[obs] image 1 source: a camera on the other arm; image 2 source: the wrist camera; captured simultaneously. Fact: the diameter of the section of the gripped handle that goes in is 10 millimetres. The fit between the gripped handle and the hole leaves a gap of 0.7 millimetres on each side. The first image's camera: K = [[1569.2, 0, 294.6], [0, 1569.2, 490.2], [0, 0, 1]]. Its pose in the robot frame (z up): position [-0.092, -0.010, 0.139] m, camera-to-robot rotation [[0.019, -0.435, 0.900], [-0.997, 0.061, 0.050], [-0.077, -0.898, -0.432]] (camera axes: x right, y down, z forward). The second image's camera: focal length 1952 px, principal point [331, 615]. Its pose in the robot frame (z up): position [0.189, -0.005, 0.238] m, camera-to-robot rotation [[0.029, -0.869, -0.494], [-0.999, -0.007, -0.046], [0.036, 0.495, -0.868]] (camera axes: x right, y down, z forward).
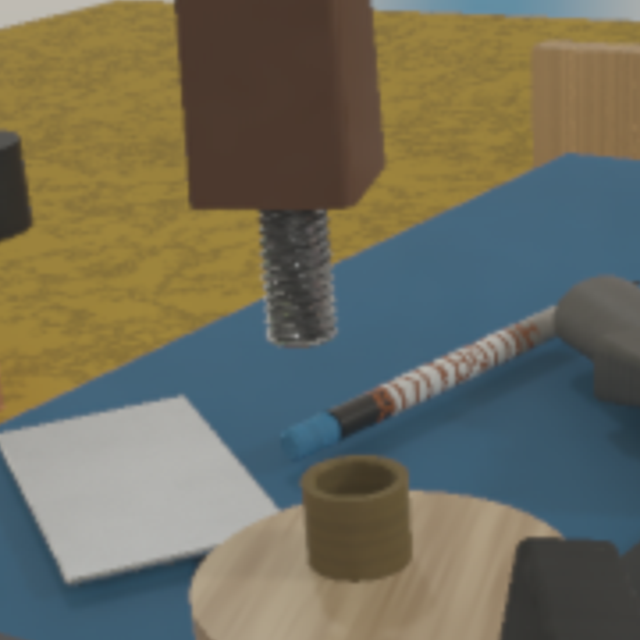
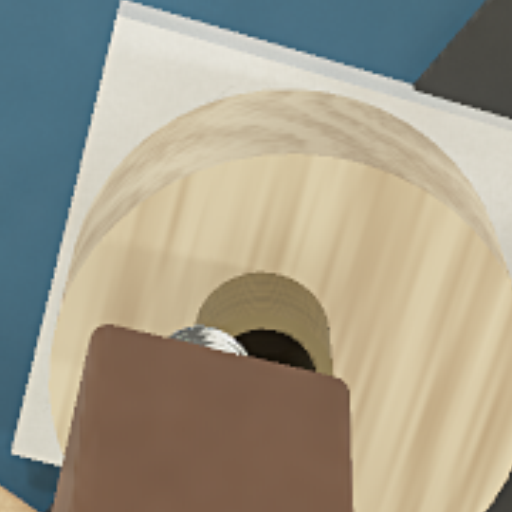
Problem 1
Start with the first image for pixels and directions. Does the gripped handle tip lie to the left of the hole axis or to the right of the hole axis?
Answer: left

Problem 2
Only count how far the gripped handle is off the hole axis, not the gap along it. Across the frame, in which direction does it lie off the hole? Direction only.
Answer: left

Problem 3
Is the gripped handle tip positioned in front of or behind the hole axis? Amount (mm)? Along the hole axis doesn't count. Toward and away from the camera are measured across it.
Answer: behind, 8.7 mm

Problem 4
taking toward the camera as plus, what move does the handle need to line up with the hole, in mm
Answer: +8.7 mm
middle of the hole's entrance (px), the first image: [354, 477]
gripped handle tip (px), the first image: [302, 336]
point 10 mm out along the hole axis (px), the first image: [350, 412]
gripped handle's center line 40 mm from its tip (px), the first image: [279, 46]
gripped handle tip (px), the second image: [200, 372]
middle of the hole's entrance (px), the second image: [262, 381]
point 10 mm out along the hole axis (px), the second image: [263, 419]
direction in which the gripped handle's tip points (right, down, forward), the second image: [-0.04, -0.49, 0.87]
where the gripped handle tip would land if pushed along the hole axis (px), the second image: [204, 304]
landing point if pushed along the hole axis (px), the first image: [311, 455]
